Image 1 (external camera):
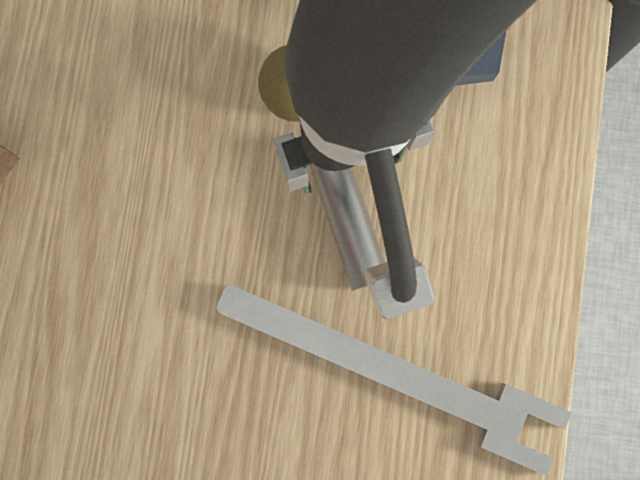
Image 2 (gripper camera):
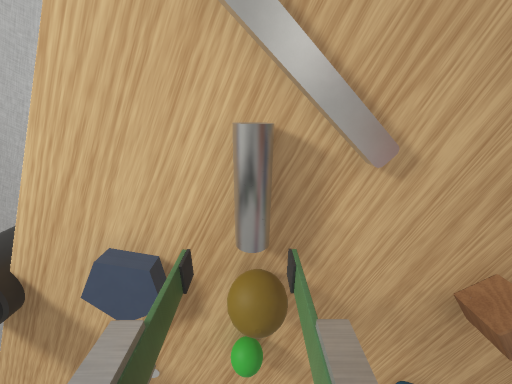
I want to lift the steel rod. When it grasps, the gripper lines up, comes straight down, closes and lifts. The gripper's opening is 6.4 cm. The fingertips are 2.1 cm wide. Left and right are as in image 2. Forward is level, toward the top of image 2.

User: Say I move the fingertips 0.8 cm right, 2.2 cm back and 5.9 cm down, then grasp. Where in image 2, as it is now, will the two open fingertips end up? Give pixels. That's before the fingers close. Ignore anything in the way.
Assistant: (219, 239) and (285, 239)

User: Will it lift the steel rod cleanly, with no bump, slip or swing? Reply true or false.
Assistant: false
